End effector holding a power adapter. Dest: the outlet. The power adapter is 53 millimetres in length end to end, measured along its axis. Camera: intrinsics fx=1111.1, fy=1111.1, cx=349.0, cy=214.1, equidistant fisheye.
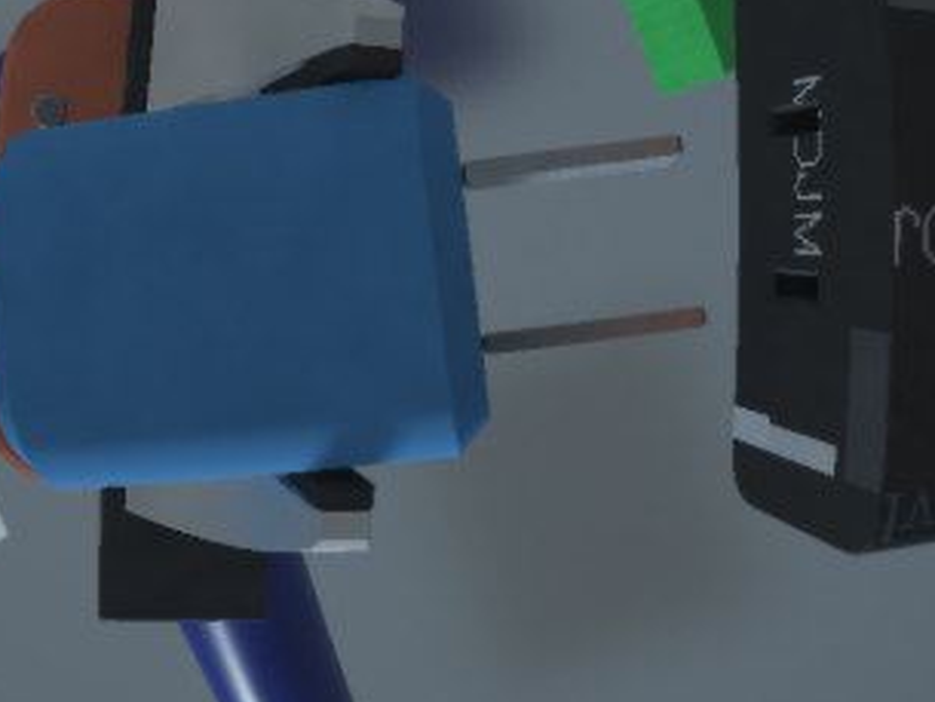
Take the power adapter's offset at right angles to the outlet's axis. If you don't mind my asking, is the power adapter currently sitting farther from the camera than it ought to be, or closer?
farther
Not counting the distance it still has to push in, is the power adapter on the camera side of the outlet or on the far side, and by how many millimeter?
On the far side, 2.3 mm.
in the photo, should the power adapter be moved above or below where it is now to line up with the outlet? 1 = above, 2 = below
1
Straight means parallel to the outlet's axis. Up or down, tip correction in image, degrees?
Down 7.1°
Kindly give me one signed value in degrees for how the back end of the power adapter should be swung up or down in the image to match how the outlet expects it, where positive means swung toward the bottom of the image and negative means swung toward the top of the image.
-7.1°
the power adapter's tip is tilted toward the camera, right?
yes
